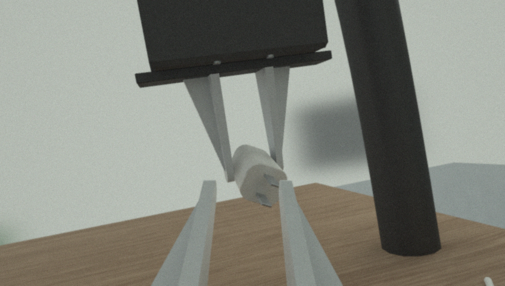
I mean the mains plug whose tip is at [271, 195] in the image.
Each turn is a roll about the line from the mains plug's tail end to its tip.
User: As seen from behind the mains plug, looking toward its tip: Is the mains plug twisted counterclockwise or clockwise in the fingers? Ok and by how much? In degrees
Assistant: Counterclockwise, 29°

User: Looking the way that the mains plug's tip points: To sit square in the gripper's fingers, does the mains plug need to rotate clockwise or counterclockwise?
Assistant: Clockwise
